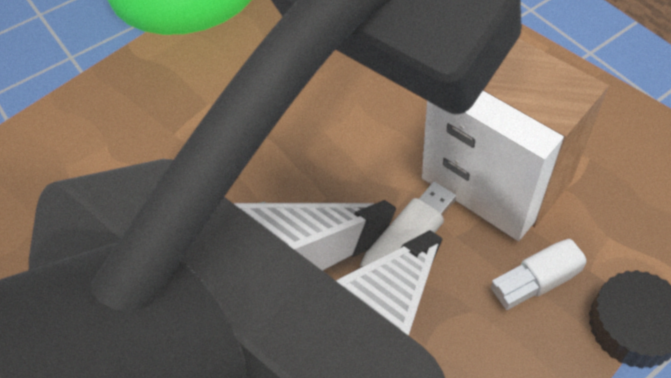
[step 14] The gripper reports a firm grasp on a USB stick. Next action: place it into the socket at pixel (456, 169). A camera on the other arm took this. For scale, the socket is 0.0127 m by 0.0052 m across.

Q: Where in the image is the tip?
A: (445, 190)
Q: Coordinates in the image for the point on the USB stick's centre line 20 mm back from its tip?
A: (417, 223)
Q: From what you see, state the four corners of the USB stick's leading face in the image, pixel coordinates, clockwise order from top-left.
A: (433, 180), (456, 194), (456, 200), (434, 186)
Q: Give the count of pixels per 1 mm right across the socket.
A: 2.4
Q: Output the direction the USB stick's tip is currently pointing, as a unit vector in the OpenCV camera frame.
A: [0.63, -0.69, 0.36]
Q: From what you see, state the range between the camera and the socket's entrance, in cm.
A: 29.2 cm
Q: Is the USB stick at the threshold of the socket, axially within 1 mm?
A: No
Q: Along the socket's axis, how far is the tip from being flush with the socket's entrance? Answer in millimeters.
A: 5.2 mm
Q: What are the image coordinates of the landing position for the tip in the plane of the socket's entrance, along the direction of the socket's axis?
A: (452, 182)
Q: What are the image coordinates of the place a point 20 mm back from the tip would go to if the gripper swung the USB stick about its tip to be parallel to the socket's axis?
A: (417, 221)
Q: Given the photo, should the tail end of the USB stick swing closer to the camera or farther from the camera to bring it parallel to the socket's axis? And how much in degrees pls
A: 4.3 degrees closer
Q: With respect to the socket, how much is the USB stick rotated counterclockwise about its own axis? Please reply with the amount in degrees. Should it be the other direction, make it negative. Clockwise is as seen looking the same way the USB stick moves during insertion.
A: 1.9
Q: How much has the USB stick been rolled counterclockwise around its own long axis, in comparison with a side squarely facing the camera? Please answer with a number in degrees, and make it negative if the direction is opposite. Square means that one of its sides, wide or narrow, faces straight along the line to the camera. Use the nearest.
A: 19.8
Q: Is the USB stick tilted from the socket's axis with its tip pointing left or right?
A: Left
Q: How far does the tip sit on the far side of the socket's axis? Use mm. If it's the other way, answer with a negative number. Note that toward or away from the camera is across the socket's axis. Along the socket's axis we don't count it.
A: 10.9
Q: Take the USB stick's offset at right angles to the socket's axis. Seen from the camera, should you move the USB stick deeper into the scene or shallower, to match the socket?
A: Shallower
